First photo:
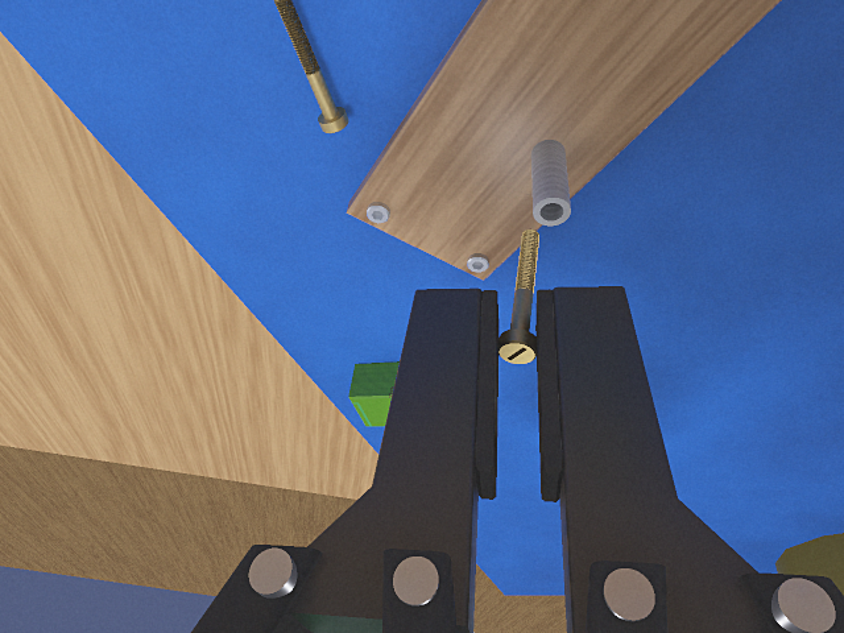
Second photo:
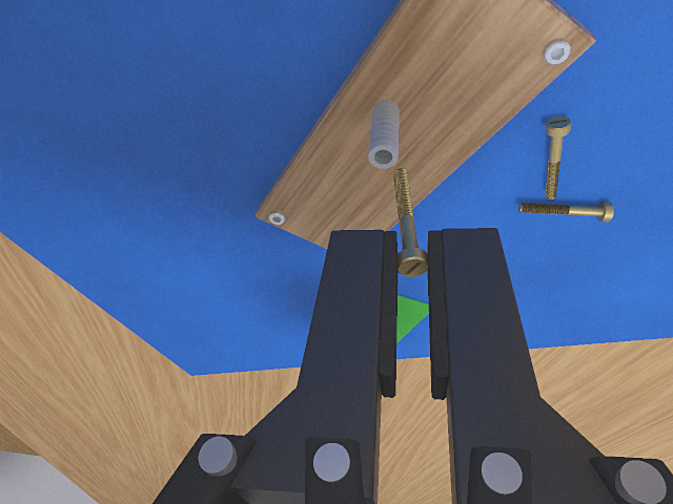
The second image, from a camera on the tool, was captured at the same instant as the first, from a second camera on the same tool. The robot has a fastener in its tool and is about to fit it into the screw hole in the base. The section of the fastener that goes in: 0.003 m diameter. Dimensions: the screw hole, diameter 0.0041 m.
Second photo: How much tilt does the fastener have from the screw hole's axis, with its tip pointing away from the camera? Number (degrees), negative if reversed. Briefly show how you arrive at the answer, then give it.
Tip at (400, 173)
20 mm back along its center line: (410, 246)
If it were straight, that would be at (399, 246)
The difference has a component of 0.2 px closer to the camera
At about 3.53 px/mm, that's 0.2 / 3.53 = 0.1 mm
Its back end leans asin(0.1 / 20) = 0° that way
So: 0
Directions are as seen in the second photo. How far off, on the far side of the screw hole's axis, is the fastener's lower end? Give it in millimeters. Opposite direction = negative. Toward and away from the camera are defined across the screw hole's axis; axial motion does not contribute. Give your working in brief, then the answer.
The second photo: tip at (400, 173), screw hole at (383, 157)
The first photo: tip at (530, 235), screw hole at (551, 212)
Let g be the gap along the axis, d the offset away from the second photo's camera, and s the offset to the right in the second photo
s ≈ 3.7 mm
In the second photo it looks 3.1 mm out along the axis: 0.64 g + 0.77 d - 0.02 s = 3.1
In the first photo it looks 3.5 mm out along the axis: 0.66 g - 0.75 d - 0.11 s = 3.5
Solving: g = 5.5 mm, d = -0.4 mm
So: -0.4
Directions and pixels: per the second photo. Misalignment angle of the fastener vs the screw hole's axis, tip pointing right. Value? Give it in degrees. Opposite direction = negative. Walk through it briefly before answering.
Tip at (400, 173)
20 mm back along its center line: (410, 246)
If it were straight, that would be at (399, 246)
The difference has a component of 11.0 px right
At about 5.55 px/mm, that's 11.0 / 5.55 = 2.0 mm
Its back end leans asin(2.0 / 20) = 6° that way, so its tip points left
So: -6
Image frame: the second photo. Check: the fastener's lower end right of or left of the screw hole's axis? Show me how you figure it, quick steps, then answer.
Tip at (400, 173), screw hole at (383, 157)
Gap along the axis ≈ 5.5 mm
Pushed straight in, it lands at (400, 156)
Its miss has a component of 17.2 px right
Scale that way ≈ 4.64 px/mm
Offset = 17.2 / 4.64 = 3.7 mm
So: Right
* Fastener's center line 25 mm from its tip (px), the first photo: (516, 353)
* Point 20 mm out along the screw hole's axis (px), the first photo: (557, 298)
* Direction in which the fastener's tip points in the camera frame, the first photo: [0.19, -0.77, 0.61]
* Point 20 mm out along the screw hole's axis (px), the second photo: (379, 225)
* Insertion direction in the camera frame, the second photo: [0.09, -0.77, 0.63]
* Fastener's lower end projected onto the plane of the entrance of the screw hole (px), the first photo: (530, 213)
